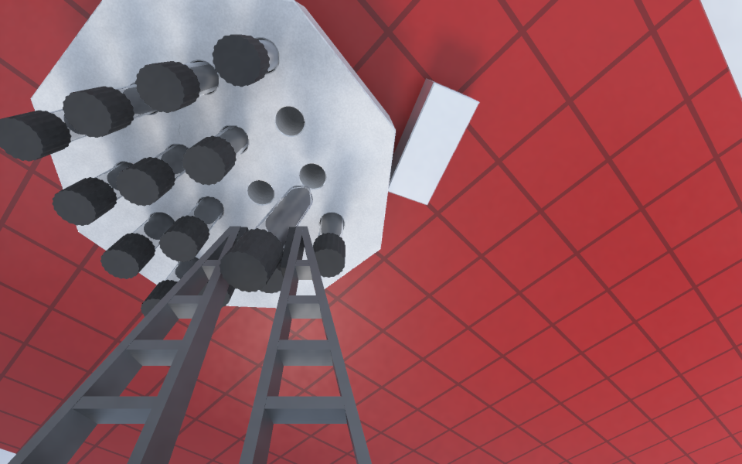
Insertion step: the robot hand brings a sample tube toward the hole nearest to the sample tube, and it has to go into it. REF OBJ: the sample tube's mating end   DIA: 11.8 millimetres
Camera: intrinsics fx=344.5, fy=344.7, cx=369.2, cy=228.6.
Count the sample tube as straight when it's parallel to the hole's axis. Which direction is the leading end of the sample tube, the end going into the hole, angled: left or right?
right
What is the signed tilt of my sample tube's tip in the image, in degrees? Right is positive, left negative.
9.4°
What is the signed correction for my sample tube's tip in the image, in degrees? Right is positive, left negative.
-9.4°
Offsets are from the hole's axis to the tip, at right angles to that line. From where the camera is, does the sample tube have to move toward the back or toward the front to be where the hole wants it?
front
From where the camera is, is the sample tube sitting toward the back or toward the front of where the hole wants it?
back
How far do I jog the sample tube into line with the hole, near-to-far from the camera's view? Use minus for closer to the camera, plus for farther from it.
-2.6 mm
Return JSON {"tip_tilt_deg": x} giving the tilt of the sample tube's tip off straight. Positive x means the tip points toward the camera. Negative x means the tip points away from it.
{"tip_tilt_deg": 3.8}
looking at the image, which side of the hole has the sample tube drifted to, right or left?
left
